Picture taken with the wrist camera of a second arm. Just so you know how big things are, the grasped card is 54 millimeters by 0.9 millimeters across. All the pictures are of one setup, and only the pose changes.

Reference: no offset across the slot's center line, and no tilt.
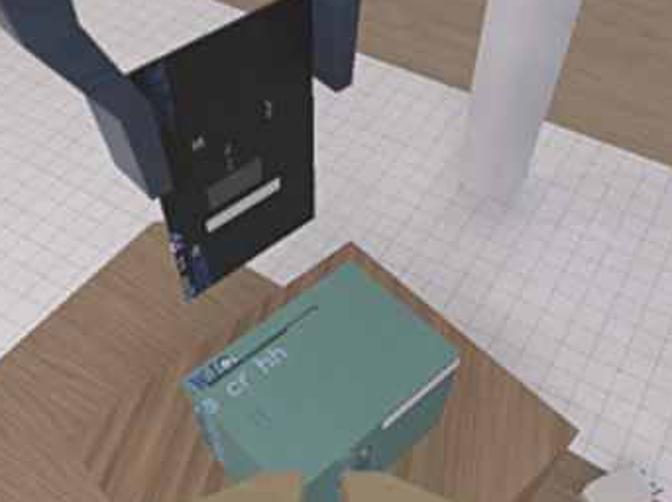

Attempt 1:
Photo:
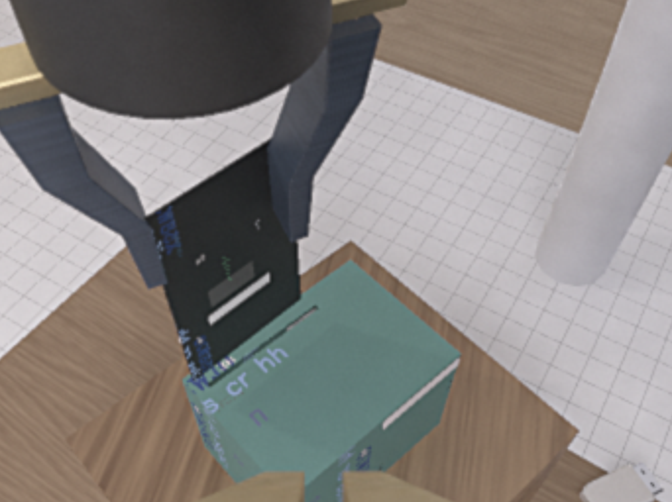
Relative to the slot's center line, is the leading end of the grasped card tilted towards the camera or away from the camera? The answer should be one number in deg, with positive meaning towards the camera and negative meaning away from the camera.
1.3
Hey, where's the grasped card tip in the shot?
(249, 338)
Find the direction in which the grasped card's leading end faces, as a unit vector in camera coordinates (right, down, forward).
[0.01, 0.59, 0.81]
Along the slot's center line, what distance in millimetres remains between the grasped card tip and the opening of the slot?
10 mm

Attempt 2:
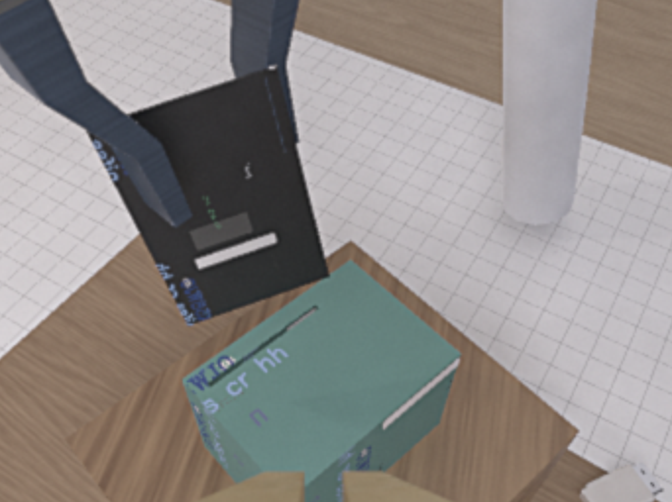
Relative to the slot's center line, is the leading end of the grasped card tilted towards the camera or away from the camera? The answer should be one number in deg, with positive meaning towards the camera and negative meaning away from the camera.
6.6
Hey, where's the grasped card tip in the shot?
(259, 300)
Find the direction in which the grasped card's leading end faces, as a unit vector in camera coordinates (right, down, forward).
[0.17, 0.63, 0.75]
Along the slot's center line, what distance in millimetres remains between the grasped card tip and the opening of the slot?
30 mm

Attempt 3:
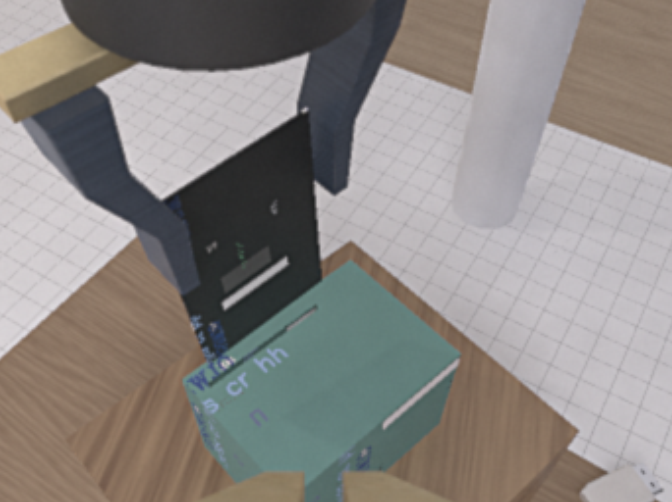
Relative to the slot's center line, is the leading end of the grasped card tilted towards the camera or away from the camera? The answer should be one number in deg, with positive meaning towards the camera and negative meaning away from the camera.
-2.7
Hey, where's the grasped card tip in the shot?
(266, 321)
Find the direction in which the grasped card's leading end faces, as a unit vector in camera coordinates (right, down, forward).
[0.04, 0.53, 0.85]
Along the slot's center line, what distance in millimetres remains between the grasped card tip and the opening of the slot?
21 mm

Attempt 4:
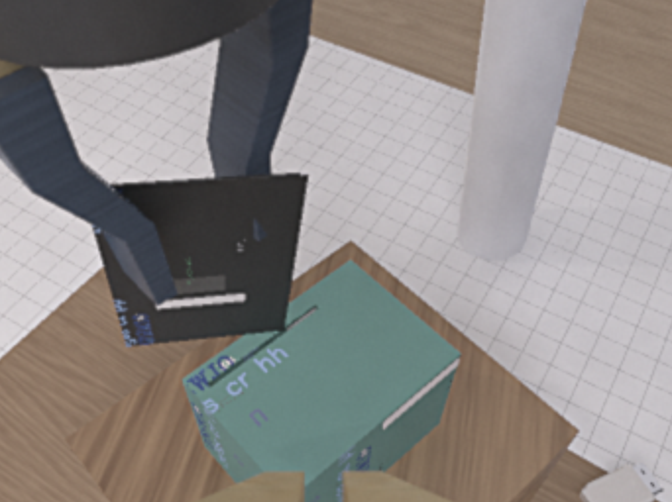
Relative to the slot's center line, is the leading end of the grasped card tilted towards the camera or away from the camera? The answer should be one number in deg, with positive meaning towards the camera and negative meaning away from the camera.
-7.4
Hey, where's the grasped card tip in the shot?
(207, 337)
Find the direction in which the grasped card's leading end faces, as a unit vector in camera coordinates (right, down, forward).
[-0.12, 0.48, 0.87]
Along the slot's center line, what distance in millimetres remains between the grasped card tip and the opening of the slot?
32 mm

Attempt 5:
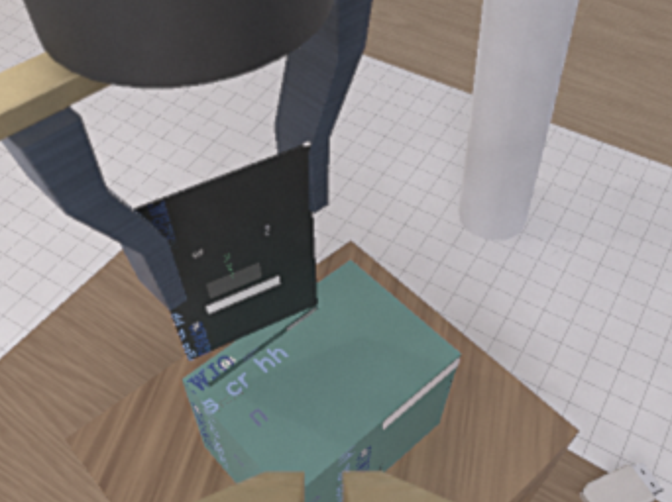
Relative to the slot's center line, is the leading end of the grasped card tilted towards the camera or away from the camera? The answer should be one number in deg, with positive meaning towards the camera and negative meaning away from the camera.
-2.1
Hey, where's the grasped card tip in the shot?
(254, 331)
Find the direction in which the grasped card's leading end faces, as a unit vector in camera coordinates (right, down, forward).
[0.02, 0.54, 0.84]
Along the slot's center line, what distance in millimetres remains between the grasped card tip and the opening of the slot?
12 mm
